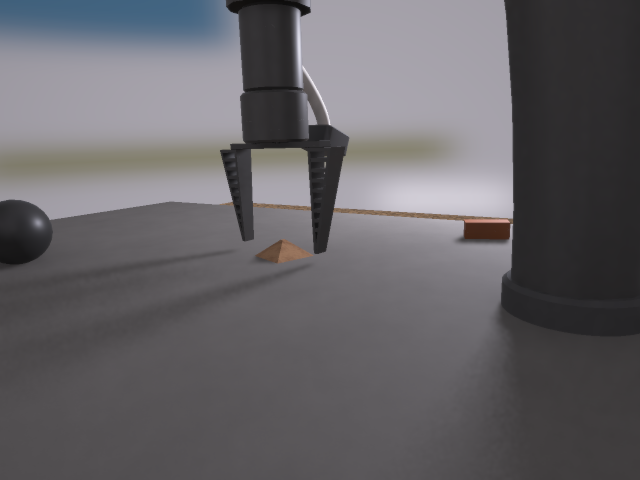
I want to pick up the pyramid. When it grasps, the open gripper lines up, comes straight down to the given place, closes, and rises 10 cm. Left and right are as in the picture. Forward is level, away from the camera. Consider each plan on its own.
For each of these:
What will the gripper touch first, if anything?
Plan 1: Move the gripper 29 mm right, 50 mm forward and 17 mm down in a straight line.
The table
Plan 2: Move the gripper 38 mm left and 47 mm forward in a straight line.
The pyramid
